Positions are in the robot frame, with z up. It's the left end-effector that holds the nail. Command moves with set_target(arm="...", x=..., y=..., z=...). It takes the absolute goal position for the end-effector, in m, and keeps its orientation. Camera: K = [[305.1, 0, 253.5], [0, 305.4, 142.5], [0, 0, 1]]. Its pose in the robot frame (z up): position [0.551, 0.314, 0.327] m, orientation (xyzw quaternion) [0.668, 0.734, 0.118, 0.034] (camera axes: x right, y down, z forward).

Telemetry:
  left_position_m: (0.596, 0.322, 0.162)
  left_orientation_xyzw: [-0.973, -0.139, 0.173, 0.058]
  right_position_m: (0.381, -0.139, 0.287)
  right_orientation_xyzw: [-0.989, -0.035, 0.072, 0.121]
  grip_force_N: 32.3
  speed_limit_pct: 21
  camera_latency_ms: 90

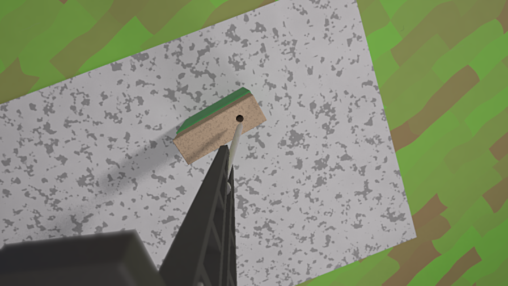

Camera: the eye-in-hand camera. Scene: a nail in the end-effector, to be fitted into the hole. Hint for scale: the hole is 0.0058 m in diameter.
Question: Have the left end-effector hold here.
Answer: set_target(arm="left", x=0.596, y=0.322, z=0.162)
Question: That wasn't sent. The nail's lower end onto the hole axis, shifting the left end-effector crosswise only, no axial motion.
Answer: set_target(arm="left", x=0.595, y=0.322, z=0.162)
